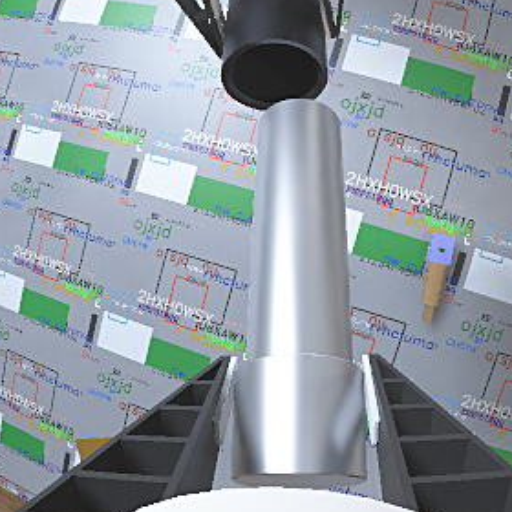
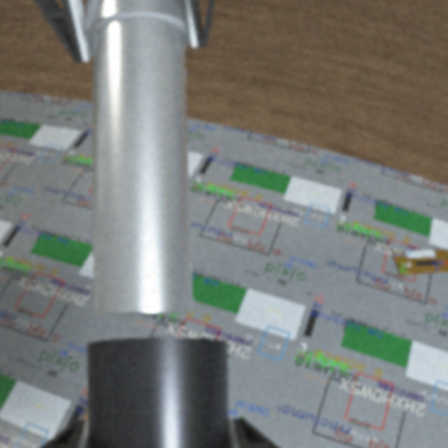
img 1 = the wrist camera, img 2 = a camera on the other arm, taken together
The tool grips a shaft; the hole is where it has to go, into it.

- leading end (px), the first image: [299, 128]
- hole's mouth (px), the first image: [274, 77]
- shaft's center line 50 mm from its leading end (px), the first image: [299, 244]
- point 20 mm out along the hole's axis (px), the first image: [273, 121]
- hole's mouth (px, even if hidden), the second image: [157, 343]
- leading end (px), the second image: [143, 313]
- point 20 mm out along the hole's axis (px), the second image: [156, 270]
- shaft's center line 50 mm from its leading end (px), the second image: [140, 154]
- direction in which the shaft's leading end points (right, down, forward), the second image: [0.02, 1.00, 0.03]
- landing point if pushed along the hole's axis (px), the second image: [143, 348]
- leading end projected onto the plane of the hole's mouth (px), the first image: [298, 106]
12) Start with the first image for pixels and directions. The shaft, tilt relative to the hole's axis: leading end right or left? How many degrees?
right, 1°
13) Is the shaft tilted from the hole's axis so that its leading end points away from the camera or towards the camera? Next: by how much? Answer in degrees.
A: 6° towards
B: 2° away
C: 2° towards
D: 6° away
D
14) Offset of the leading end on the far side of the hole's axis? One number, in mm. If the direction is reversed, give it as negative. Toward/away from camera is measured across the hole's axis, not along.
15.8
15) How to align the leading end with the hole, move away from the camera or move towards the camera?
towards
